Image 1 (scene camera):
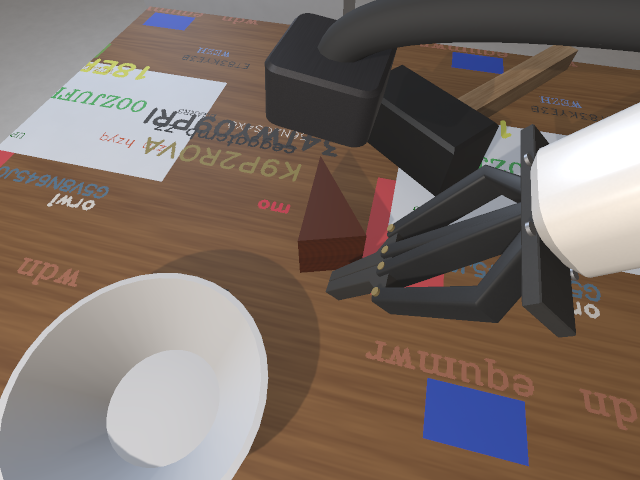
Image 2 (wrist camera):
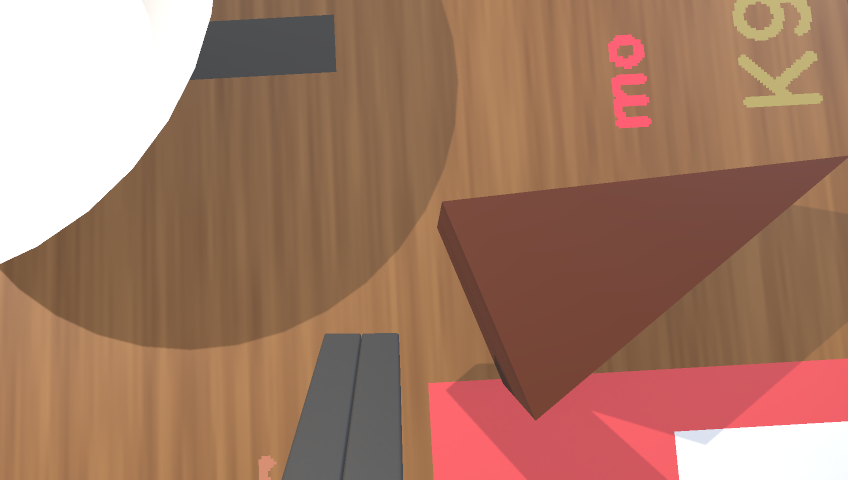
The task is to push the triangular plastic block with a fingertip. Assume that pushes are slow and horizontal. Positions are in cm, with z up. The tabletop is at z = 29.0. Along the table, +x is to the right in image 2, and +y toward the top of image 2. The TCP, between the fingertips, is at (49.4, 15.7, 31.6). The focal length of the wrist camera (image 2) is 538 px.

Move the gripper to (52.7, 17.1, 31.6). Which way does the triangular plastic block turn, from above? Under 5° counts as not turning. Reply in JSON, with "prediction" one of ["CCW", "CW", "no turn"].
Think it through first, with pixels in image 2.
The push goes from (363, 353) to (519, 288).
In image 2, it goes mostly right.
The center of mass is at (580, 262). Projected to the push's height, it's at (588, 261).
The push's line passes through the center of mass.
Pushing right, through the center of mass, slides it with almost no turn.
Answer: {"prediction": "no turn"}
